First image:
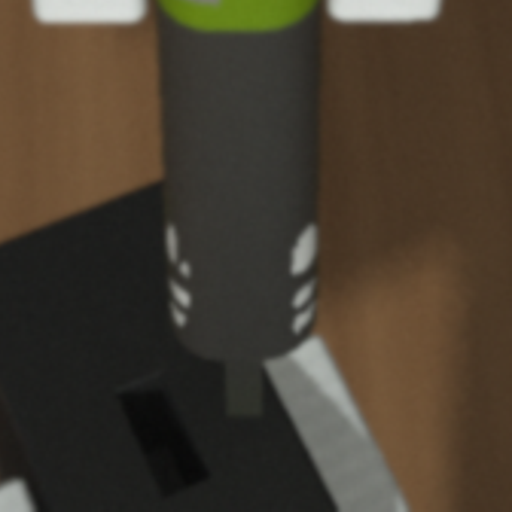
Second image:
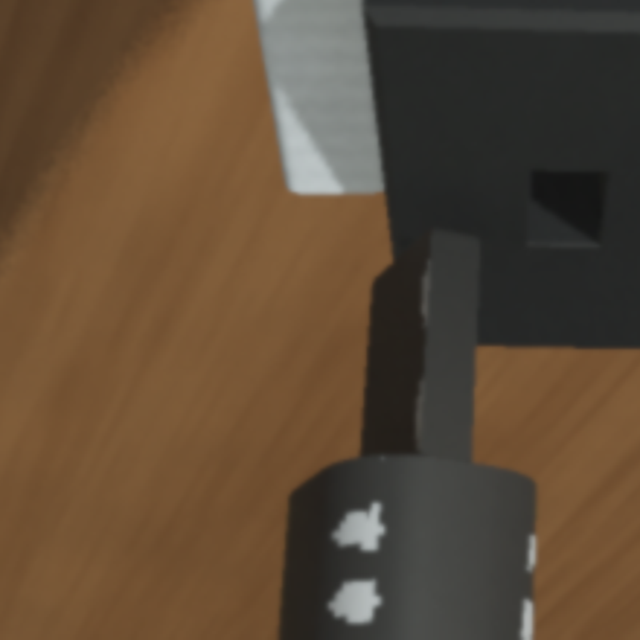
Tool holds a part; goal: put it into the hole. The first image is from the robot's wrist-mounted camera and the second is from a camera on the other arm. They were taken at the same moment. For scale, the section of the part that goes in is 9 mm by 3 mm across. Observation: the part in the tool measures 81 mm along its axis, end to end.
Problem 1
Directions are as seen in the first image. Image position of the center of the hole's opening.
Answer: [162, 433]
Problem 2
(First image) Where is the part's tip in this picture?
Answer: [244, 368]
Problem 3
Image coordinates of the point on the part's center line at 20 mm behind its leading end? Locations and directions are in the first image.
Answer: [242, 238]
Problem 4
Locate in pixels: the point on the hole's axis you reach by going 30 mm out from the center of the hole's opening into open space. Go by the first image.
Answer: [150, 238]
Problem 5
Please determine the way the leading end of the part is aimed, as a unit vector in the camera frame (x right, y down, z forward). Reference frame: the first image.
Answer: [0.00, 0.72, 0.70]
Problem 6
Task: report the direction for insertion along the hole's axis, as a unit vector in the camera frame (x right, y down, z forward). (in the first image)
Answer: [-0.01, 0.72, 0.70]
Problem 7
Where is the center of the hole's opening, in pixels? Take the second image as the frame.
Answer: [566, 210]
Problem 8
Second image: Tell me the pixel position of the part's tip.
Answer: [424, 258]
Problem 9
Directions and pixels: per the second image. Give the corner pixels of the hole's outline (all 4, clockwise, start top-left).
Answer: [531, 171], [607, 173], [598, 246], [528, 244]
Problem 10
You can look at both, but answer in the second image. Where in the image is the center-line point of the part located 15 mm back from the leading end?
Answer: [410, 522]
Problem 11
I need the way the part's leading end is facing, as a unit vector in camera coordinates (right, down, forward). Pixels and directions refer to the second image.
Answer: [0.00, -0.85, 0.53]
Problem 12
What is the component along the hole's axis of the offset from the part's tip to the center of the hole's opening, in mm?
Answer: 2.7 mm
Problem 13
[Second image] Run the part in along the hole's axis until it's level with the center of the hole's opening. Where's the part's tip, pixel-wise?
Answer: [427, 215]
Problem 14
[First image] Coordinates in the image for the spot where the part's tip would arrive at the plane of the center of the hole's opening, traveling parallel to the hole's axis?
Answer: [244, 383]
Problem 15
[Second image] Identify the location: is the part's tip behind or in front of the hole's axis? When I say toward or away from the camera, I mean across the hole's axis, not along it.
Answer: Behind
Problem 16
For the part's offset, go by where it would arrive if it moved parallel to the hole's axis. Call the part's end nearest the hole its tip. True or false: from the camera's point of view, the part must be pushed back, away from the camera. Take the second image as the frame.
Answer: False
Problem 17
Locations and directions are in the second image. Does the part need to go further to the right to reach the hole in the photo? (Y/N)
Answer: Y
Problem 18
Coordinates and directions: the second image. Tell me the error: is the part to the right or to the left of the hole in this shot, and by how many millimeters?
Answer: To the left, 8.1 millimeters
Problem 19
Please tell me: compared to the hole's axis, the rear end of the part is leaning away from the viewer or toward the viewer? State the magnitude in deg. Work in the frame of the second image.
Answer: 0°
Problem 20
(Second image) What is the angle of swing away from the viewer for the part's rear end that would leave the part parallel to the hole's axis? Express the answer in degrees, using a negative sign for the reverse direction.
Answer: 0
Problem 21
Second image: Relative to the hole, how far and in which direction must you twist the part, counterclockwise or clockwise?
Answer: Twist it 25° counterclockwise.
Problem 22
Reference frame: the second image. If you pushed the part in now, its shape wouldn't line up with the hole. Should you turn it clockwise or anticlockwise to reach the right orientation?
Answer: Turn it anticlockwise.
